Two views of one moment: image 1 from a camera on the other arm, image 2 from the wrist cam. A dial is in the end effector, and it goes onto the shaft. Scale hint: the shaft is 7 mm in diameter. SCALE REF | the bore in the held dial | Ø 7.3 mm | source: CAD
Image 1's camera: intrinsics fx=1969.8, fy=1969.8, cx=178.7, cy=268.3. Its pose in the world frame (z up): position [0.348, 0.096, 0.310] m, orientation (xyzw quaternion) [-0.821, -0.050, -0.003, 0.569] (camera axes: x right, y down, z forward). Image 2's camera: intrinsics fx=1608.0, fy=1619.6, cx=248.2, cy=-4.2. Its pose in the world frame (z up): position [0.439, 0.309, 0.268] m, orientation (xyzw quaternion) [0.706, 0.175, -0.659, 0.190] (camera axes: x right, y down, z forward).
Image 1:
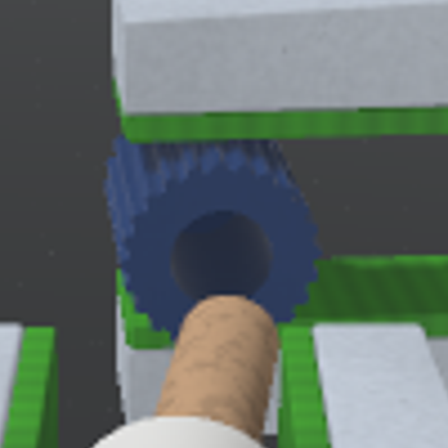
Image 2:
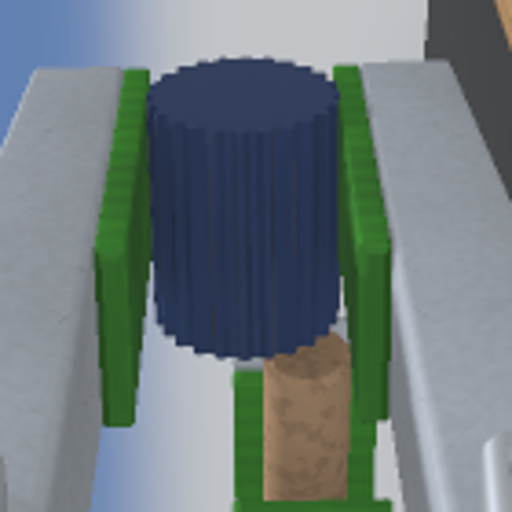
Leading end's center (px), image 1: (221, 259)
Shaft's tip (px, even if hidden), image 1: (230, 339)
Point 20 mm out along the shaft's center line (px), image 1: (254, 242)
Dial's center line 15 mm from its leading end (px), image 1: (198, 191)
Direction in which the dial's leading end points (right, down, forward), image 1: [0.10, 0.36, -0.93]
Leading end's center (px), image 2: (247, 310)
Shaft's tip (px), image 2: (307, 351)
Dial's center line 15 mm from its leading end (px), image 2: (243, 131)
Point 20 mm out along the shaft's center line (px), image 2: (310, 145)
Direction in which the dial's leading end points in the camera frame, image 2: [0.02, 0.94, 0.34]
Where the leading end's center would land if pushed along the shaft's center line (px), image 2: (247, 342)
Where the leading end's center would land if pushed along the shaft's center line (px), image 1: (216, 276)

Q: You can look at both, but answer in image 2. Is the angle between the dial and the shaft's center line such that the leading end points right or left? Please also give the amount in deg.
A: Right, 1°

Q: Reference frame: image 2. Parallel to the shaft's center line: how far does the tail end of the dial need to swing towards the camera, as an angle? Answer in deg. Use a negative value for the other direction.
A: 13

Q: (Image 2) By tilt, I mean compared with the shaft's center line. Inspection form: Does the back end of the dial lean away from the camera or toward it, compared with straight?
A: The back end leans 13° away from the camera.

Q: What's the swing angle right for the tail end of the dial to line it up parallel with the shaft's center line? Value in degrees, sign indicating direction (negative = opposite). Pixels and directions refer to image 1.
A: 12
